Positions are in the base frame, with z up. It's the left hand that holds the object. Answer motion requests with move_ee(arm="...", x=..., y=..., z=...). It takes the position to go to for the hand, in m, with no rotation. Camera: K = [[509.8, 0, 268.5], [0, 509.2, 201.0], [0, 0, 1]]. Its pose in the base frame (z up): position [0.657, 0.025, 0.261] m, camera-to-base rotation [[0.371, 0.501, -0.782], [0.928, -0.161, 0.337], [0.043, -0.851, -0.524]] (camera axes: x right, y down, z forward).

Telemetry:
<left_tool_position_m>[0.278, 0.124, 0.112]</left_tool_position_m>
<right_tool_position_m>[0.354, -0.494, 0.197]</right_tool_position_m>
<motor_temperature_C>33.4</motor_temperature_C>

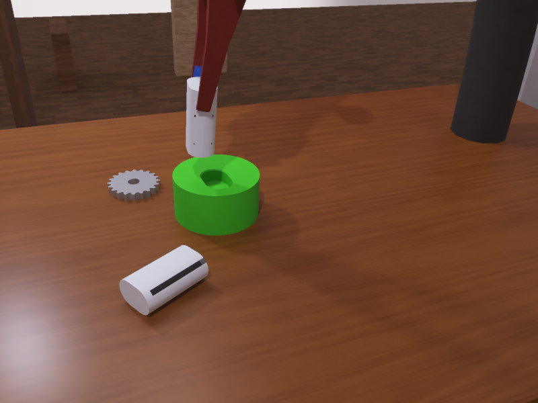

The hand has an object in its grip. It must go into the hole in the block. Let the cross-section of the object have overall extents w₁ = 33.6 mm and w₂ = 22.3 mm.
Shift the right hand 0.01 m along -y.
move_ee(arm="right", x=0.354, y=-0.504, z=0.197)

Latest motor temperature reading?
33.4 C
